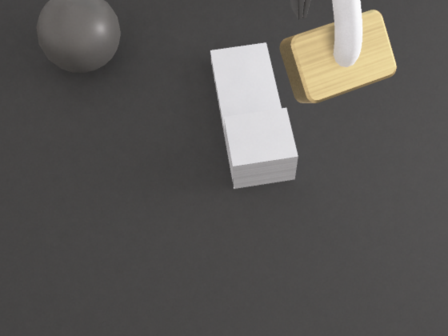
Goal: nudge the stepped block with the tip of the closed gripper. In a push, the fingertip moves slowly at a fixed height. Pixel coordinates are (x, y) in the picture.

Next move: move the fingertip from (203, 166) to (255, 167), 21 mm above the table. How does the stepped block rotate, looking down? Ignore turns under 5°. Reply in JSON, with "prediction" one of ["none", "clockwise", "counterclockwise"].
{"prediction": "counterclockwise"}
